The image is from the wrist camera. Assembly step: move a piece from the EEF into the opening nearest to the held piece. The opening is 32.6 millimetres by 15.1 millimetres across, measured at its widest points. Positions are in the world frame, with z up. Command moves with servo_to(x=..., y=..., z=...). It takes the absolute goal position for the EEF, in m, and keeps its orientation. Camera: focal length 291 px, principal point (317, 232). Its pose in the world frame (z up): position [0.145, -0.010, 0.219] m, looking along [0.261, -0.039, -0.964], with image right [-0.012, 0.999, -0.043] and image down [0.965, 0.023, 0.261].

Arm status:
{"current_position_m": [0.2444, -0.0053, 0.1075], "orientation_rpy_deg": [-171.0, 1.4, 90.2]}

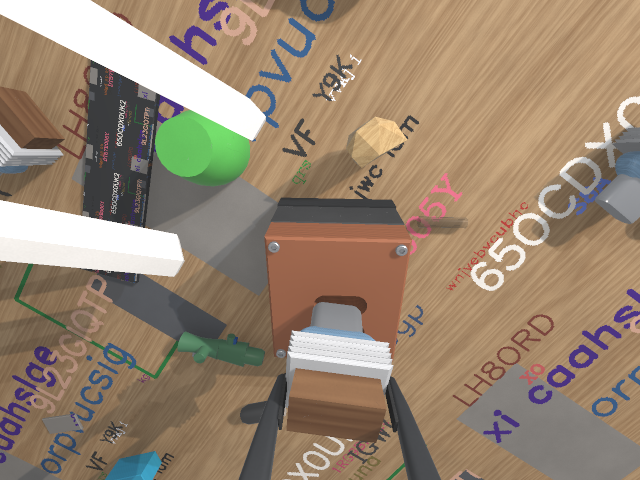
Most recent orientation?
[-171.0, 1.4, 90.2]
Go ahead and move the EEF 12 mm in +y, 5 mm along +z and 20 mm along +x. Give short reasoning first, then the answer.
Now at [0.2444, -0.0053, 0.1075]
Move by [0.0200, 0.0120, 0.0050]
x: 0.2444 + 0.0200 = 0.2644
y: -0.0053 + 0.0120 = 0.0067
z: 0.1075 + 0.0050 = 0.1125
Answer: servo_to(x=0.2644, y=0.0067, z=0.1125)
